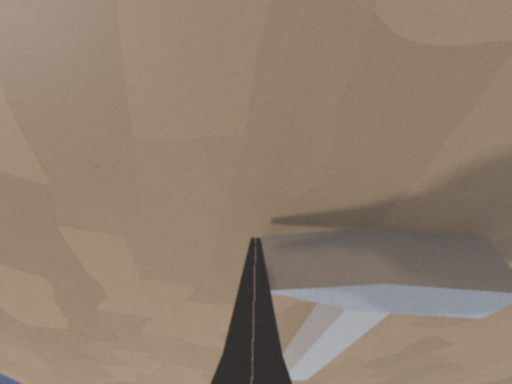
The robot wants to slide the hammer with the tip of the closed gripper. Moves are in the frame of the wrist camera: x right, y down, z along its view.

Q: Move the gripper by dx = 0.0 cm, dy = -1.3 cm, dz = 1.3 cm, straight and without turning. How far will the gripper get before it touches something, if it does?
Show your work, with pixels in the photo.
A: Path of the gripper's tip: [255, 239] to [256, 208]
Height above the table: 1.1 cm to -0.8 cm
After 1.2 cm, a finger hits the table at [256, 218].
Answer: About 1.2 cm
